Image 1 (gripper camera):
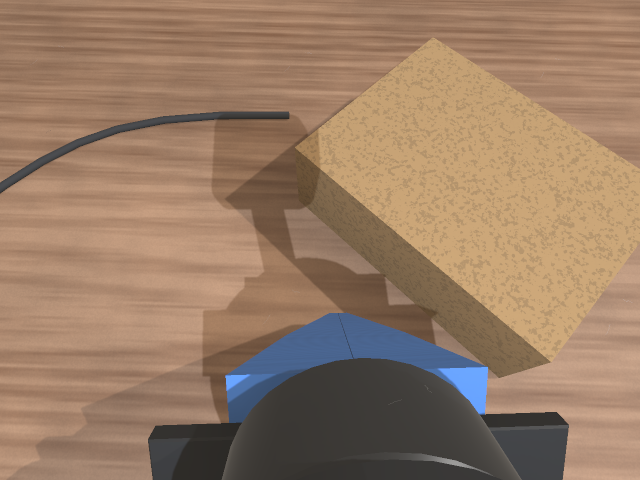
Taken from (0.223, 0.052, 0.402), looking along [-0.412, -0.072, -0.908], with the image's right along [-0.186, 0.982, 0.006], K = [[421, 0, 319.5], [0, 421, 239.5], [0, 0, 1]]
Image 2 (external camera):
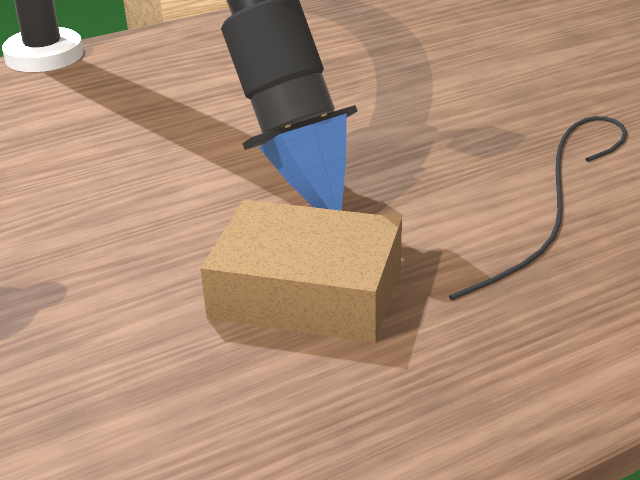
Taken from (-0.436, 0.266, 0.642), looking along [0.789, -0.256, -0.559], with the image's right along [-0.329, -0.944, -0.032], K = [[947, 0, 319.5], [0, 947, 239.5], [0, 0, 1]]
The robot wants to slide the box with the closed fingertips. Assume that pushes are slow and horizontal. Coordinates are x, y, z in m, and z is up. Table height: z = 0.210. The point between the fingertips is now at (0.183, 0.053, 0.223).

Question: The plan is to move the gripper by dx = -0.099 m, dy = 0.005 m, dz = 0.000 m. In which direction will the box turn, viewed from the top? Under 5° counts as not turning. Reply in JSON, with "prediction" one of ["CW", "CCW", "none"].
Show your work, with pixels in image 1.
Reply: The push goes from (338, 331) to (378, 145).
In image 1, it goes mostly up.
The center of mass is at (464, 197). Projected to the push's height, it's at (458, 206).
The push's line passes left of the center of mass.
Pushing up, left of the center of mass, turns it clockwise.
Answer: {"prediction": "CW"}
